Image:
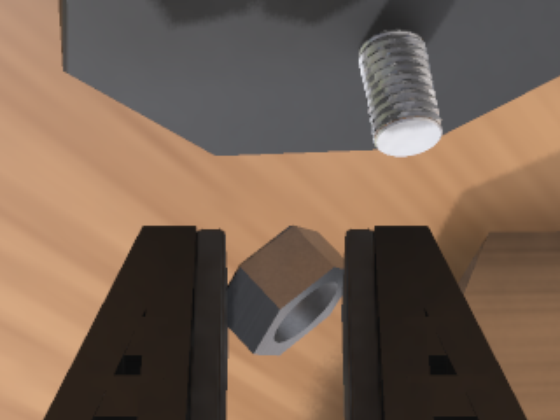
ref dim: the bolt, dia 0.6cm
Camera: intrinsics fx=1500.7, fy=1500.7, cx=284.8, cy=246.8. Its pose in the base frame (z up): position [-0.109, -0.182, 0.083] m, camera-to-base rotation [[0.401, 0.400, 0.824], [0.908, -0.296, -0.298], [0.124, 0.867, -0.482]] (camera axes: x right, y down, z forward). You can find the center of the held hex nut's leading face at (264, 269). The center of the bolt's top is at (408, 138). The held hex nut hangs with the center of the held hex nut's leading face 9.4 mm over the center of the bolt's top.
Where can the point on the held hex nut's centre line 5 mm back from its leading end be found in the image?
(305, 311)

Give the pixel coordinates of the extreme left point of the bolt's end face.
(374, 144)

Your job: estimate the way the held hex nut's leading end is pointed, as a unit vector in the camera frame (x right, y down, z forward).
[-0.66, -0.68, 0.32]

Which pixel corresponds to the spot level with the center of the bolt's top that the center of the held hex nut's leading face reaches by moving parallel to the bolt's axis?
(251, 171)

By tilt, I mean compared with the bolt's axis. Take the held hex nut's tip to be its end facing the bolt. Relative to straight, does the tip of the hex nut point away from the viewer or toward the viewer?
toward

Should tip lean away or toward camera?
away

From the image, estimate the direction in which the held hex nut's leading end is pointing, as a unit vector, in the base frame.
[-0.27, -0.49, -0.83]

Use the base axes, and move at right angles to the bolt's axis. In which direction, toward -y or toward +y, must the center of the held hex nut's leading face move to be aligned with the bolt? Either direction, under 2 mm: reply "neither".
+y

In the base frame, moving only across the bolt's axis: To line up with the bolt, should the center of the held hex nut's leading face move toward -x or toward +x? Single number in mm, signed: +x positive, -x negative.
3.0

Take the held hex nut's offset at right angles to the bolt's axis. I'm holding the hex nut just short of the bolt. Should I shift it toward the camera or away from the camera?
I should shift it toward the camera.

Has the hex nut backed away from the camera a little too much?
Yes

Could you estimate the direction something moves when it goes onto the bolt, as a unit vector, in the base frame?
[0.00, 0.00, -1.00]

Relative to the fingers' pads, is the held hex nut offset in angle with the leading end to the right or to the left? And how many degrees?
40.9 degrees left

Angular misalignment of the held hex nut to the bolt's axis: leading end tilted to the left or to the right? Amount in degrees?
33.2 degrees left

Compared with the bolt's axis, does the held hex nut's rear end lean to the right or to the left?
right

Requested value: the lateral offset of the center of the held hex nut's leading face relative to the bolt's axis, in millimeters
13.5
